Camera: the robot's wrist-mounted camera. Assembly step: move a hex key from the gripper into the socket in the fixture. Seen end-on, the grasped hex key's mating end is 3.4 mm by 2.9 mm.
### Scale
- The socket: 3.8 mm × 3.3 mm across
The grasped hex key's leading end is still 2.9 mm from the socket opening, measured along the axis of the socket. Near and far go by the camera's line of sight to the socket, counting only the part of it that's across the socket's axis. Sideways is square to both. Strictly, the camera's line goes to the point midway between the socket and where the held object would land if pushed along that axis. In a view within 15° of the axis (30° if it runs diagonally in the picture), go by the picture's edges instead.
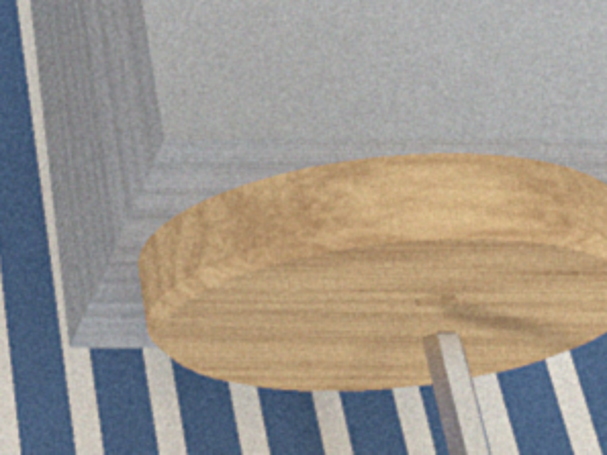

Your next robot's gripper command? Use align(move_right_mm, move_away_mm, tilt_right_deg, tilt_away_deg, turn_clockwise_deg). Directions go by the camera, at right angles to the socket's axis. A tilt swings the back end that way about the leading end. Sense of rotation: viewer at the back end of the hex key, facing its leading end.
align(0.3, -0.4, 0, 0, 0)
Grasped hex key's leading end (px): (441, 336)
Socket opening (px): (436, 299)
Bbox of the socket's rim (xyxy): [414, 293, 457, 306]
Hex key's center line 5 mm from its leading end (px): (456, 398)
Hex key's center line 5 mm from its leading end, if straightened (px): (456, 398)
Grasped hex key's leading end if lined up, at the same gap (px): (444, 334)
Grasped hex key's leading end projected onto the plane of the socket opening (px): (432, 301)
